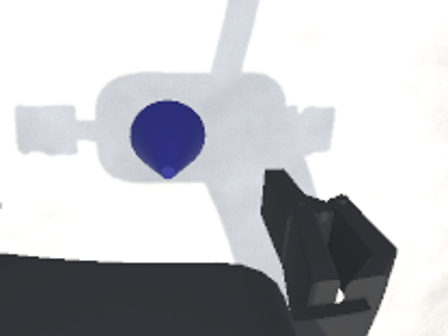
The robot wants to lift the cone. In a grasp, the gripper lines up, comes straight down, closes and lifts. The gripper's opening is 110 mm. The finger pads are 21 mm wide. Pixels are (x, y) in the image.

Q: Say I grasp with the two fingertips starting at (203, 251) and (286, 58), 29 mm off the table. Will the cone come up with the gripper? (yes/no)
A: no
